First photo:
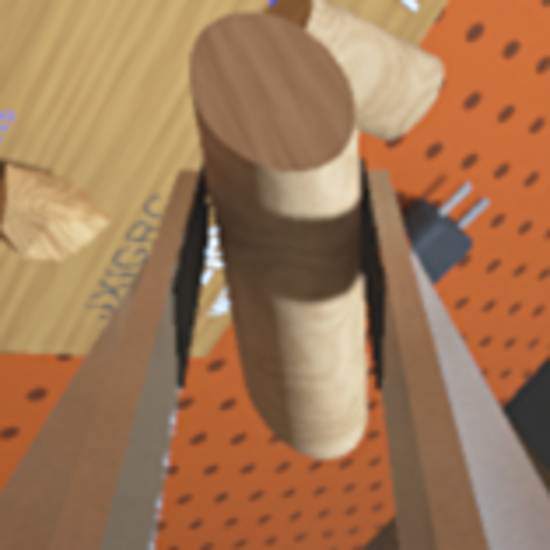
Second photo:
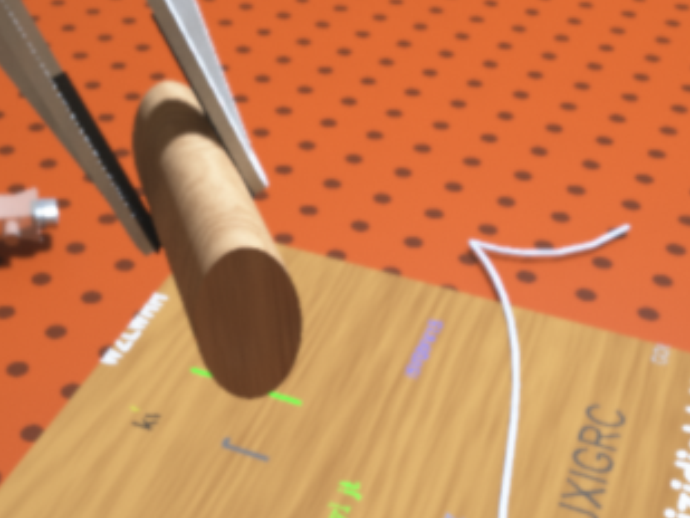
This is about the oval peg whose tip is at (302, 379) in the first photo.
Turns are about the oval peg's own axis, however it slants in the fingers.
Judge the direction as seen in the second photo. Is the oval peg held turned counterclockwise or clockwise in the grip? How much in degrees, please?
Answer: clockwise, 21°
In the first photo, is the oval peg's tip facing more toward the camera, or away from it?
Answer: away
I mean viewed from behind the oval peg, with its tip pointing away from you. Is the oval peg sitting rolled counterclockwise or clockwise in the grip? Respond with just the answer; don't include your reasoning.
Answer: counterclockwise
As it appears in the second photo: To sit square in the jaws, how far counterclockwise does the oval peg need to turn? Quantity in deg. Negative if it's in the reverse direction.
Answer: 21
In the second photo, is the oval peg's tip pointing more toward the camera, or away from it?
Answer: toward
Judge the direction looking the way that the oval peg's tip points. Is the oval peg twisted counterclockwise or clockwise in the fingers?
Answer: counterclockwise
